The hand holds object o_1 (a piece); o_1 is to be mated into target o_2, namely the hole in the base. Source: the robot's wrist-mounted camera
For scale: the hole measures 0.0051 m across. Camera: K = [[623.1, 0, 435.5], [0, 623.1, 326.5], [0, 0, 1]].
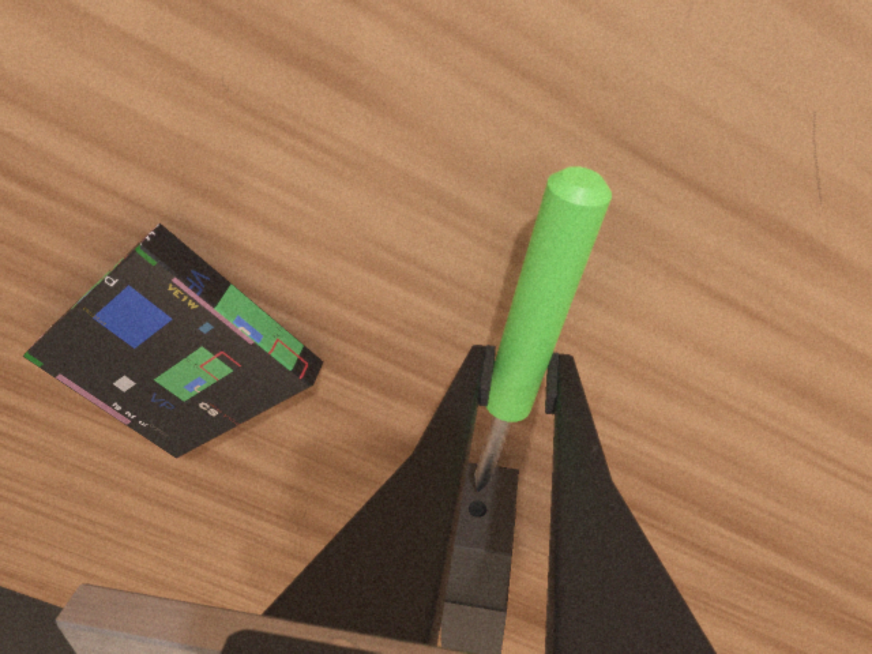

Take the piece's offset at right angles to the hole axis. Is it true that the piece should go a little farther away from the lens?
No
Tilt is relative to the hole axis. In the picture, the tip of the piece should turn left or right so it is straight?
right
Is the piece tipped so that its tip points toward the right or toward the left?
Its tip points toward the left.
